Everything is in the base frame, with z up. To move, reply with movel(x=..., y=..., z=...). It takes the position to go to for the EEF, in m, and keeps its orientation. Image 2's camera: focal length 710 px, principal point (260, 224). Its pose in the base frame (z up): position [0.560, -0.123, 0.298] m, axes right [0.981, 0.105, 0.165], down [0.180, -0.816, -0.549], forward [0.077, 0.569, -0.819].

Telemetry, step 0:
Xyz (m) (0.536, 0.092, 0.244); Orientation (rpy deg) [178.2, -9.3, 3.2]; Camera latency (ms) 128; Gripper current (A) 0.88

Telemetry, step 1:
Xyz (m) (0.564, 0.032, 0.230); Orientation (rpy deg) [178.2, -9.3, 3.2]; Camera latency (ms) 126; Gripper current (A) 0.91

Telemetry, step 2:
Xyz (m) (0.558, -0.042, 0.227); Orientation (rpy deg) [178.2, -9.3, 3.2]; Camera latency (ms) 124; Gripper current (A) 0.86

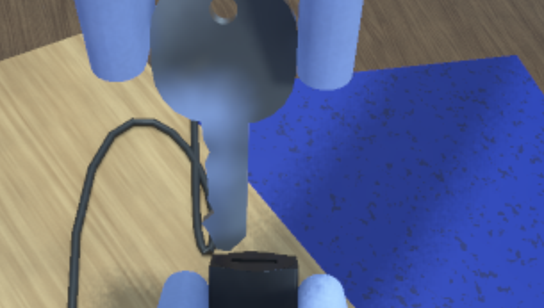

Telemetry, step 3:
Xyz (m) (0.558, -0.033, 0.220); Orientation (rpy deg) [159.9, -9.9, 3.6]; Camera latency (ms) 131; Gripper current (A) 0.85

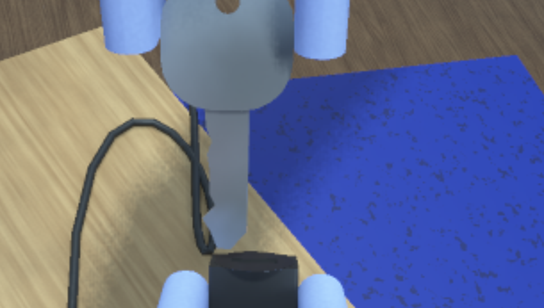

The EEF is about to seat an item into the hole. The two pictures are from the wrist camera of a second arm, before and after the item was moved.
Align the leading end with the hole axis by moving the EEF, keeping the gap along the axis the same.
movel(x=0.563, y=-0.033, z=0.221)

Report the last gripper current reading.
0.85 A

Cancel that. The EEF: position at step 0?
(0.536, 0.092, 0.244)
